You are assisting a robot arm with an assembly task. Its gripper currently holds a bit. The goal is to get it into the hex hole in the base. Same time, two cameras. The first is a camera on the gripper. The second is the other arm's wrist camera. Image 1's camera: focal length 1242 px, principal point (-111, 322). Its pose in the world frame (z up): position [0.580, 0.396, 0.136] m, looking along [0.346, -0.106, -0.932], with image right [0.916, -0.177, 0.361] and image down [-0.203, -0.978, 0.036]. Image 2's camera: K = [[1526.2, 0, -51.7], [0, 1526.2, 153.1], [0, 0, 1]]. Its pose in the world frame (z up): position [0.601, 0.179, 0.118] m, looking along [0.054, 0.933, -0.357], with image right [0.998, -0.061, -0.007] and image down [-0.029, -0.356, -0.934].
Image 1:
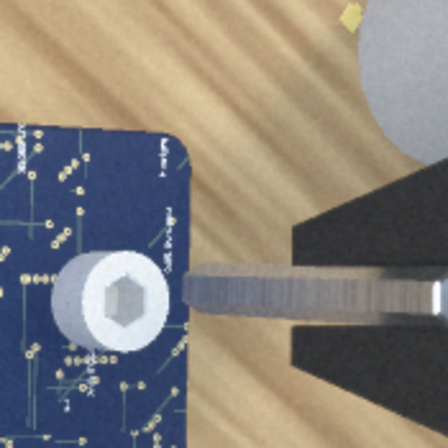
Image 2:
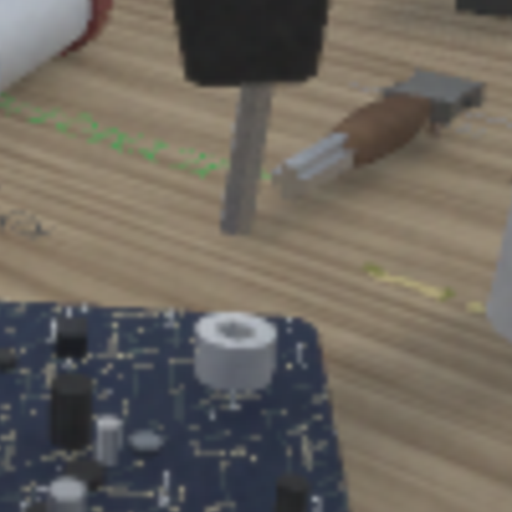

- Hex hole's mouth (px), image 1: (126, 301)
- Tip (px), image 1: (198, 288)
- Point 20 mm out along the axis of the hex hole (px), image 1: (234, 305)
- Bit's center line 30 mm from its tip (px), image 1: (440, 297)
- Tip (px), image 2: (234, 230)
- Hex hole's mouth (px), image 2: (236, 330)
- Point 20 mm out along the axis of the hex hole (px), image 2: (244, 206)
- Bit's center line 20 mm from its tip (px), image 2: (254, 102)
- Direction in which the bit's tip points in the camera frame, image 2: [-0.07, 0.92, 0.38]
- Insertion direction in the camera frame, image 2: [0.01, 0.93, 0.36]
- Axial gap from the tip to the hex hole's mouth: 15 mm
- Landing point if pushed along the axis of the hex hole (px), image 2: (228, 324)
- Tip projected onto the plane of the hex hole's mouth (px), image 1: (118, 286)
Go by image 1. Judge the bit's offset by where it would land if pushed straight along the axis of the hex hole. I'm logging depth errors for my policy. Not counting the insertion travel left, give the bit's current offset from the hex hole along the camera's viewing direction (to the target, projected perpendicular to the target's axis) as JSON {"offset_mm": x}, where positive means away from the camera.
{"offset_mm": -1}
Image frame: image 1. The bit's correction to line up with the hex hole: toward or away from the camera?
Away
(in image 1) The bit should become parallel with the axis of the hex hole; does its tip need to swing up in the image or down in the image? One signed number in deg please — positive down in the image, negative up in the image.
+1
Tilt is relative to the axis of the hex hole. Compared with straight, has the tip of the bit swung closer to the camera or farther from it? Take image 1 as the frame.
closer
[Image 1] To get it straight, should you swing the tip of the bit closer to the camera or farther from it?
farther
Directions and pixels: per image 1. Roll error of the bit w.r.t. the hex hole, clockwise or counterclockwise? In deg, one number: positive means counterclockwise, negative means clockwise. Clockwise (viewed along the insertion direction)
0
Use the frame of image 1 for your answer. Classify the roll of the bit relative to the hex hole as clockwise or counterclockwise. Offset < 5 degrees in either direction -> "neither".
neither
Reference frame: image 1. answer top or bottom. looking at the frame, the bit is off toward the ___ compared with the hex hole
top
